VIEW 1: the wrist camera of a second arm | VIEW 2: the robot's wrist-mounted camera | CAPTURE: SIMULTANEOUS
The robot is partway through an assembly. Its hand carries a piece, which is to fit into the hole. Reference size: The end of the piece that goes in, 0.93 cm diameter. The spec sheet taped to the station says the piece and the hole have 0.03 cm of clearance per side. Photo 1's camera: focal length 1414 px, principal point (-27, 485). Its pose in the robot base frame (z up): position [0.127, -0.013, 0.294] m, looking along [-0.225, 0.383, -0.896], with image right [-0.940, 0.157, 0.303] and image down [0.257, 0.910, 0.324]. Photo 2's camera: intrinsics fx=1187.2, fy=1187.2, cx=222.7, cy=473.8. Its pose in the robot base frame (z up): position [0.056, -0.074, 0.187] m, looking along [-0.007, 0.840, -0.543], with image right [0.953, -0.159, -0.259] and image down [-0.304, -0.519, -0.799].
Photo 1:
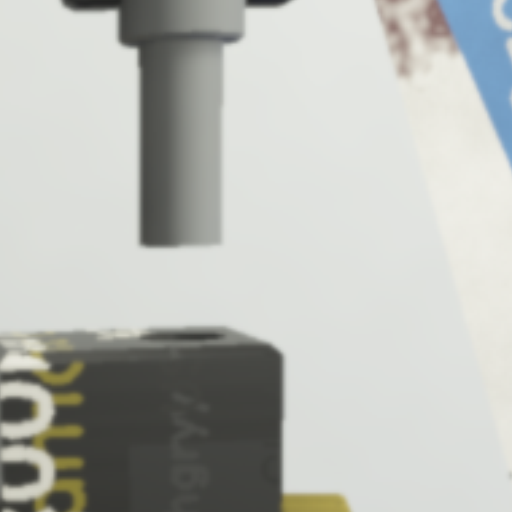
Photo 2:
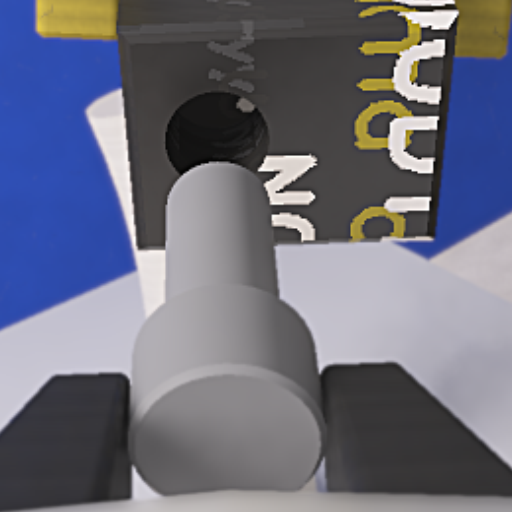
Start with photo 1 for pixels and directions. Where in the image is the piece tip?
(180, 245)
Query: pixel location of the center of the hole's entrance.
(182, 336)
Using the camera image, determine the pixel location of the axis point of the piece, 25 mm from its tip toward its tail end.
(180, 14)
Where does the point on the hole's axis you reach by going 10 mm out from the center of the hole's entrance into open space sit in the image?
(182, 247)
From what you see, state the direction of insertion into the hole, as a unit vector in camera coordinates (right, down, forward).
[0.03, 0.98, 0.20]
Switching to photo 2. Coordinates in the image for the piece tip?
(218, 209)
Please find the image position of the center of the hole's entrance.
(217, 141)
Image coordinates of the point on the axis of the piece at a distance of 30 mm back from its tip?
(226, 426)
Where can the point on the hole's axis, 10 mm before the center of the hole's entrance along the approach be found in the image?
(219, 194)
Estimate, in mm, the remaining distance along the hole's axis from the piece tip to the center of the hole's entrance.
10.2 mm
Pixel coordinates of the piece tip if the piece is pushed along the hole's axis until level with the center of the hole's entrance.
(216, 155)
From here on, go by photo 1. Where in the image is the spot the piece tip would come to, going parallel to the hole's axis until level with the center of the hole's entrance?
(180, 335)
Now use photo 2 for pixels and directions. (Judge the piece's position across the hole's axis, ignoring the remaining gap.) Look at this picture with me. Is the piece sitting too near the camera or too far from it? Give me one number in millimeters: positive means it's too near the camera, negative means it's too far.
-1.4 mm
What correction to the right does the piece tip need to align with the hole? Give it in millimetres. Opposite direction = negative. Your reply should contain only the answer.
0.1
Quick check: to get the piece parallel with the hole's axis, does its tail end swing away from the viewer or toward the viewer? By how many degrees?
0 degrees
